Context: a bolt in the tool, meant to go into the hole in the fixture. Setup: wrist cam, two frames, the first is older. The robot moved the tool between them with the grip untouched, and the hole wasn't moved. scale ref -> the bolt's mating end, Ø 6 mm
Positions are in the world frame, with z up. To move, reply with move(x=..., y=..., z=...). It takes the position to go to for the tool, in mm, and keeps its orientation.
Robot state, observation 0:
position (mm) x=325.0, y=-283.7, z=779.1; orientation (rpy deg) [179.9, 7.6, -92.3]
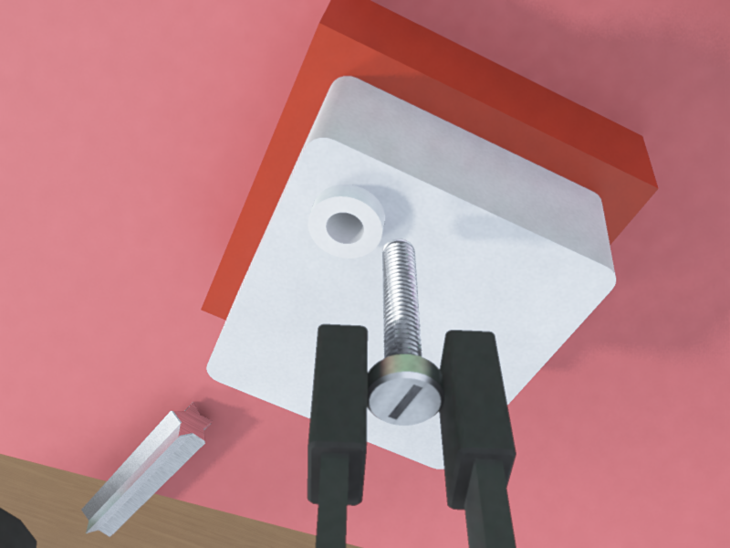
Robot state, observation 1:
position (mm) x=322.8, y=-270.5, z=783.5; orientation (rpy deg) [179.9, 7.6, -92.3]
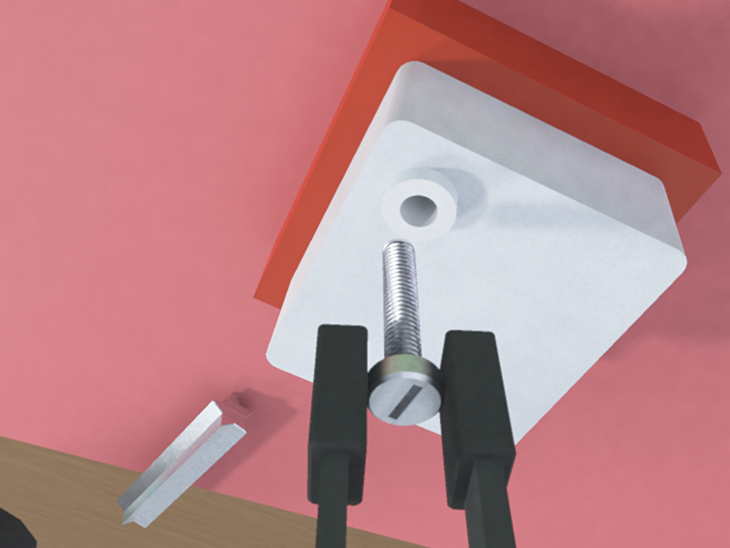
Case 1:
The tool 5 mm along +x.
move(x=327.8, y=-270.5, z=783.5)
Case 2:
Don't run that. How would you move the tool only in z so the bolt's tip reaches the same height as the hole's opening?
move(x=322.8, y=-270.5, z=775.0)
